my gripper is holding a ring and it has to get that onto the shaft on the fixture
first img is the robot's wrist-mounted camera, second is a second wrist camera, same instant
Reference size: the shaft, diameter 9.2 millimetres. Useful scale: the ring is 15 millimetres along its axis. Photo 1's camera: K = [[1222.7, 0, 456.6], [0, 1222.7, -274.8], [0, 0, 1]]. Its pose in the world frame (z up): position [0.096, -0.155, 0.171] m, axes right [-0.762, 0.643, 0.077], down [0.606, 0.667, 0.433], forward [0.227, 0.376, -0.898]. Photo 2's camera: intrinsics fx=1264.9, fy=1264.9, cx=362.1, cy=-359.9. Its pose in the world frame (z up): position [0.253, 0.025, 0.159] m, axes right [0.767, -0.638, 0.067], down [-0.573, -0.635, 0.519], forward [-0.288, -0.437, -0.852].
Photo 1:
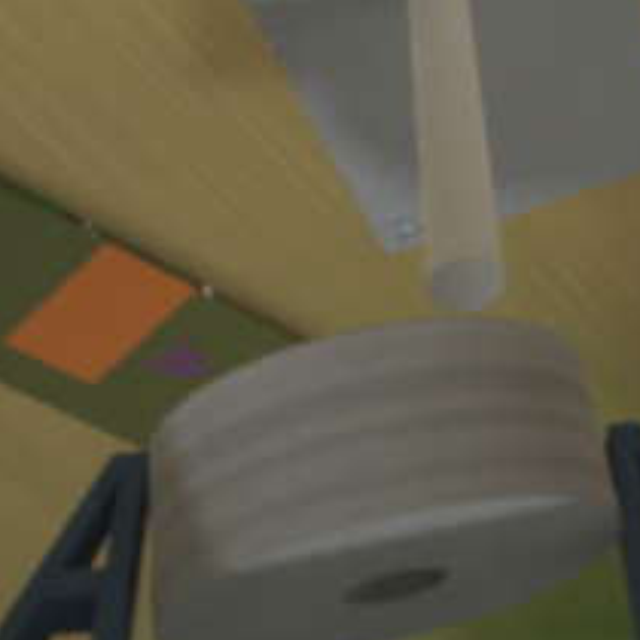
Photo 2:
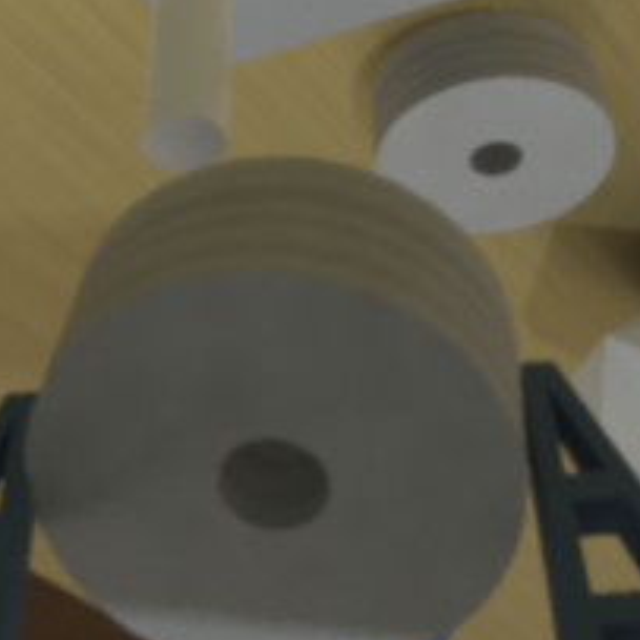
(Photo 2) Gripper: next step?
Tilt the ring's back end 8 degrees right and 17 degrees away from the camera, pivoting on its leading end. Shift the ring 11.5 mm left and 5.3 mm toward the camera. Then slide it straight on.
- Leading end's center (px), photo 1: (371, 412)
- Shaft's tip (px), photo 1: (466, 284)
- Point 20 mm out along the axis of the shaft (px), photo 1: (482, 448)
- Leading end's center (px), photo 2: (293, 347)
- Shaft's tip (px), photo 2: (184, 143)
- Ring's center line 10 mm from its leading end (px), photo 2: (280, 435)
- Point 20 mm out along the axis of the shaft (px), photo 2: (172, 326)
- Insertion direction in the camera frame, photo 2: [-0.07, -0.52, 0.85]
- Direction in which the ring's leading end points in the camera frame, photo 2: [0.06, -0.25, 0.97]
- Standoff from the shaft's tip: 19.3 mm
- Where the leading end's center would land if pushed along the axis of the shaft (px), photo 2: (289, 173)
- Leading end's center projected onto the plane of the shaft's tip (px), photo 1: (369, 254)
